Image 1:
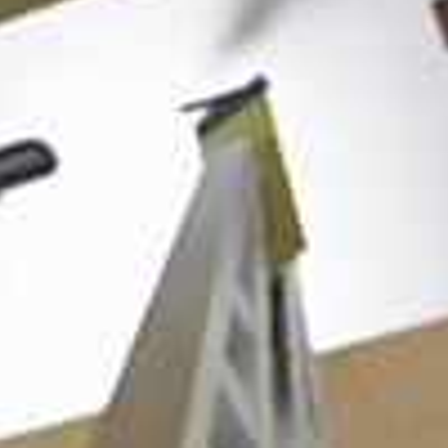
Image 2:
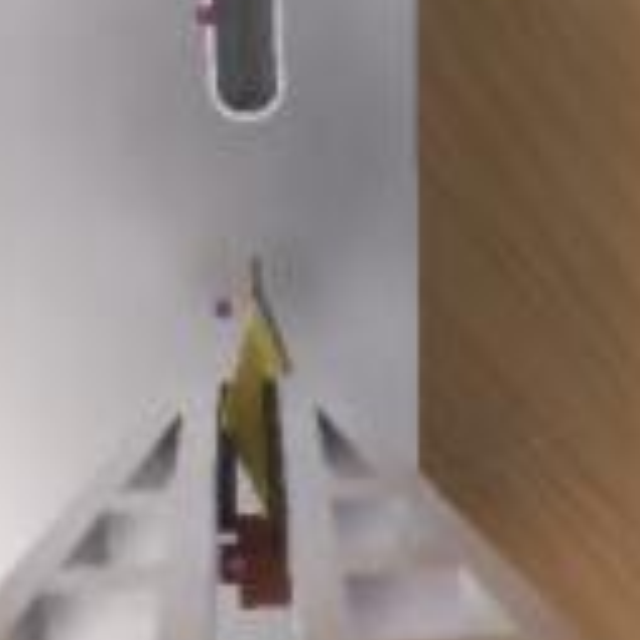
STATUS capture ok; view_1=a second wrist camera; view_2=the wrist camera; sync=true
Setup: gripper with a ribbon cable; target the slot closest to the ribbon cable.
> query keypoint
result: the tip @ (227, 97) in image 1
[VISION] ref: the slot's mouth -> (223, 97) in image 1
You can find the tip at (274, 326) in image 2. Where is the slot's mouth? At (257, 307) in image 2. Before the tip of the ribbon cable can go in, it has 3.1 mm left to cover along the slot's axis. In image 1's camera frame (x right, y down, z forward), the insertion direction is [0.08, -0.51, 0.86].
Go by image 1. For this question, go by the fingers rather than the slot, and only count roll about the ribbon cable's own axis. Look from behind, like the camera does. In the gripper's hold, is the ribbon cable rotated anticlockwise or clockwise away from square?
It's rotated anticlockwise by 18 degrees.
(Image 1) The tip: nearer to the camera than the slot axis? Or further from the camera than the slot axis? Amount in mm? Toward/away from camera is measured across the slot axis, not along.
Nearer, 2.0 mm
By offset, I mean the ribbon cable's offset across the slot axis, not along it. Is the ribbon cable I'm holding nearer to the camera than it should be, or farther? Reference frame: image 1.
It's nearer than it should be.
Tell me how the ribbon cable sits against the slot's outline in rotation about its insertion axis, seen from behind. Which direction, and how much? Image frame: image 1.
Counterclockwise, 18 degrees
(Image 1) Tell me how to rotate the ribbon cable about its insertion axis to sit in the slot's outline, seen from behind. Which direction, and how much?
Clockwise, 18 degrees
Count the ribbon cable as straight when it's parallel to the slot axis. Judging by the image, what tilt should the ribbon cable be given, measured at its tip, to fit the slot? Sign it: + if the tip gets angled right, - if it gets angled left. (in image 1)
9°
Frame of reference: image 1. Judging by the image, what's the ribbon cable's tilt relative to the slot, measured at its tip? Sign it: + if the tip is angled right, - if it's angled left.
-9°
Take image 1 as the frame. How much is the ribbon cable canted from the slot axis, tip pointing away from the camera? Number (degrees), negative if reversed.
-4
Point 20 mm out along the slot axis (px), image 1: (219, 205)
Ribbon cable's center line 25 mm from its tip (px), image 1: (262, 254)
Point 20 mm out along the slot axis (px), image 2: (261, 373)
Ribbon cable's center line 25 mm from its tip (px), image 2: (248, 448)
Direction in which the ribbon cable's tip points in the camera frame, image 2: [0.04, -0.42, 0.90]
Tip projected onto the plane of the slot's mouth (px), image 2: (273, 316)
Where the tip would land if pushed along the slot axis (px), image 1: (227, 82)
